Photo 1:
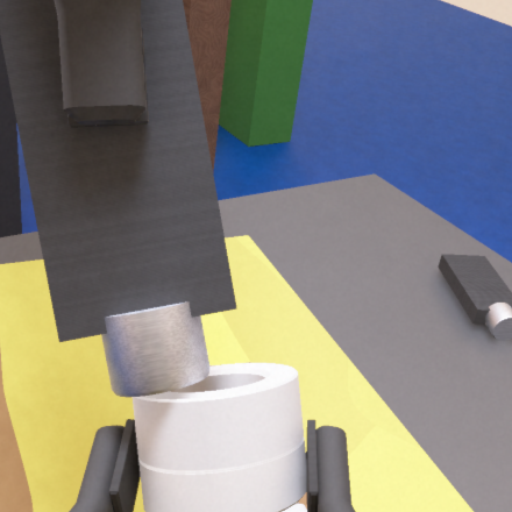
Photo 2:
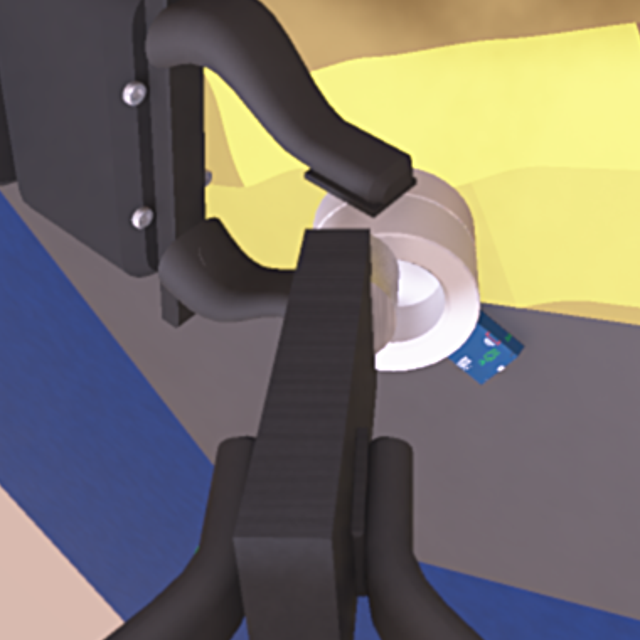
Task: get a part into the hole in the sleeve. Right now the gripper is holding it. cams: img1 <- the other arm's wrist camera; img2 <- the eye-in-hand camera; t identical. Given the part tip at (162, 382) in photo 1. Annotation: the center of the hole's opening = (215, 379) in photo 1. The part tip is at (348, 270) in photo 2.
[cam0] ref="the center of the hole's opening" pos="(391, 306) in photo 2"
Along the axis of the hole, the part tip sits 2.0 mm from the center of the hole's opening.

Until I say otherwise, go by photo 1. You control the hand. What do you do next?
Tilt the part's tail end 4 deg right, pivoting on its tip. Move the part 0.0104 m right and 0.0072 m farther from the camera. Then slide it straight in.
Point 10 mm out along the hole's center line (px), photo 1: (210, 330)
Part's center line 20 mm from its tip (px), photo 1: (143, 280)
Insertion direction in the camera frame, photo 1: [0.10, 0.99, 0.03]
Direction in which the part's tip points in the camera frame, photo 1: [0.17, 0.98, 0.06]
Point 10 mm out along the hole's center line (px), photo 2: (389, 342)
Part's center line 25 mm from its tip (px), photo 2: (335, 356)
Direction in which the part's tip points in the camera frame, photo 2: [0.05, -0.50, 0.87]
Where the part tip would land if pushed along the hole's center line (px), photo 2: (349, 263)
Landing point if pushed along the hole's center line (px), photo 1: (163, 393)
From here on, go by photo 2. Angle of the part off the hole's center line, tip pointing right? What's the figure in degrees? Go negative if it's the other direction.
2
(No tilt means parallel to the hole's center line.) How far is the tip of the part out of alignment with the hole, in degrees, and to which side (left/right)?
2 degrees, right
